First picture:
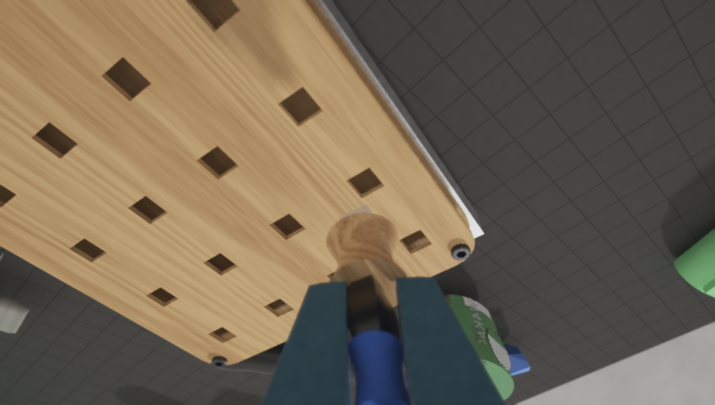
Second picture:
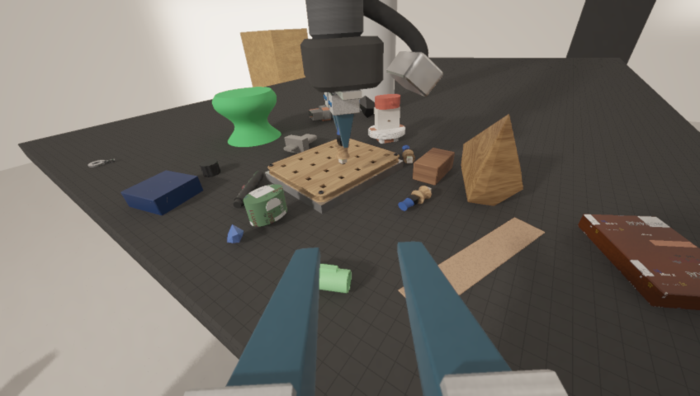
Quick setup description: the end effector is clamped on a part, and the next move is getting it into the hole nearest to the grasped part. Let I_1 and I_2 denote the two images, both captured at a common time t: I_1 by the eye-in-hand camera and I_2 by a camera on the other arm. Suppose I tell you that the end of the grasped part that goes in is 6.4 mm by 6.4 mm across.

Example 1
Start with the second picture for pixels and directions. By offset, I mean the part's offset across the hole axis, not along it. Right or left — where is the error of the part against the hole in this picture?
Right

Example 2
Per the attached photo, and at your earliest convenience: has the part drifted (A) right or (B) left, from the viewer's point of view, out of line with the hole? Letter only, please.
A

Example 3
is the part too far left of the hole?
no

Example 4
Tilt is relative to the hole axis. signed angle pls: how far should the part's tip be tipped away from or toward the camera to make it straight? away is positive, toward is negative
-2.5°

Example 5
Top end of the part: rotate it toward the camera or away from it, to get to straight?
Away

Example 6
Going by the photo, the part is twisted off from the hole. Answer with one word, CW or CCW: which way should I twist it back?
CCW

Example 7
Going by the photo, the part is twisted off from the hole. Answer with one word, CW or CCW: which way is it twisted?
CW

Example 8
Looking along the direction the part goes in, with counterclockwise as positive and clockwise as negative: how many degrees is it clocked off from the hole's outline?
-8.2°

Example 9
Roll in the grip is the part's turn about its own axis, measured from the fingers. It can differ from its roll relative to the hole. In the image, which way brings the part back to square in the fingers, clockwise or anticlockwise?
clockwise

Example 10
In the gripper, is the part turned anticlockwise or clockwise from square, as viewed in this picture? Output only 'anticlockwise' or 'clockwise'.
anticlockwise

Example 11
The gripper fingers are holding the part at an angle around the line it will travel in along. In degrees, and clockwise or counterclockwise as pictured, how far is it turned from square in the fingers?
22.5 degrees, counterclockwise

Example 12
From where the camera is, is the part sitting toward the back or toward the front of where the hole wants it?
back

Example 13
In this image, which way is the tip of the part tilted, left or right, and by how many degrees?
Left, 2.0 degrees

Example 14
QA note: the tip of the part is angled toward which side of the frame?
Left

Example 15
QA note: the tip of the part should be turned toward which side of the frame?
Right
